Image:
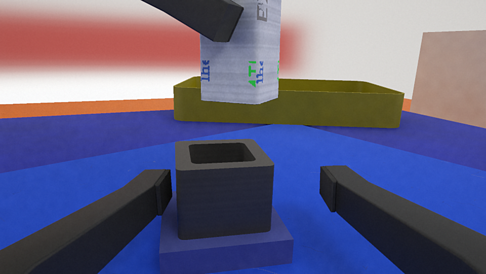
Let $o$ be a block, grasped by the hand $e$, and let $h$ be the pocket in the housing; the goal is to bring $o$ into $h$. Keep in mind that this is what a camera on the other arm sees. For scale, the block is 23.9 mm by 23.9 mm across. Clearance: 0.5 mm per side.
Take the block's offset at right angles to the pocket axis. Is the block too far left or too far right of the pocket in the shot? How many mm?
Right, 8.0 mm
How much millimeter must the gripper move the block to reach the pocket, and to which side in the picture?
8.0 mm to the left
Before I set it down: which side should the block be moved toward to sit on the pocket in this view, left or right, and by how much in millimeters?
Left, 8.0 millimeters
